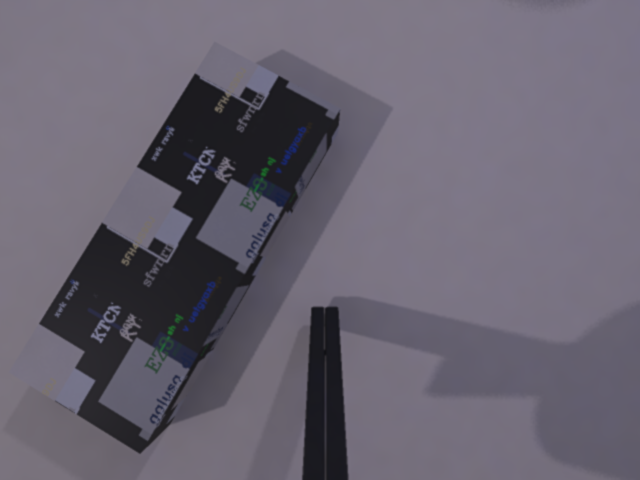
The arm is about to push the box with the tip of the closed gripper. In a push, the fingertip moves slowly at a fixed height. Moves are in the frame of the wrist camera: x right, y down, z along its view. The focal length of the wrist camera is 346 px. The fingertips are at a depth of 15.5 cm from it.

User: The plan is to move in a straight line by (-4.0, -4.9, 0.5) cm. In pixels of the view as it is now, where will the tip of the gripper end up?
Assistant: (238, 206)

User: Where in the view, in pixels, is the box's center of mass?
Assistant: (191, 239)

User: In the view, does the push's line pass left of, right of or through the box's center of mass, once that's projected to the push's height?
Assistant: Right of it

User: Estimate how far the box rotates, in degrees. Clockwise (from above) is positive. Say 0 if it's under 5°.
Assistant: -19
